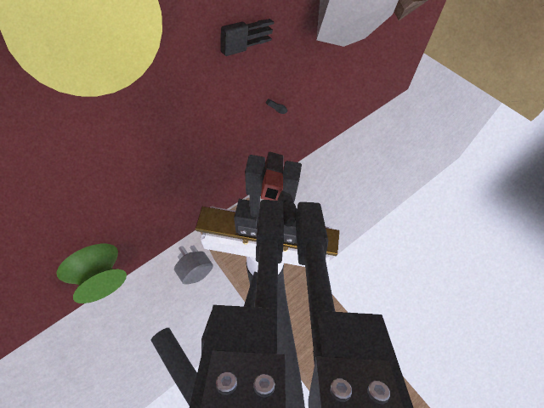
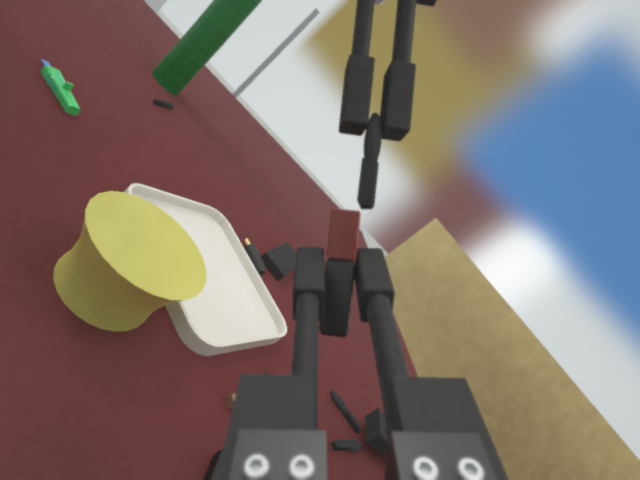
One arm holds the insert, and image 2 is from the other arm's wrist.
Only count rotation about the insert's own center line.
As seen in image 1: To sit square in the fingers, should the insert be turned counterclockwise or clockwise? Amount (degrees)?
23 deg counterclockwise
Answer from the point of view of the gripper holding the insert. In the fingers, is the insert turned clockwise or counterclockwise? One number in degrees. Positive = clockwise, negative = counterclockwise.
23
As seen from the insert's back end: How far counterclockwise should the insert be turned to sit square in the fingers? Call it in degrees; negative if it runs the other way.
23
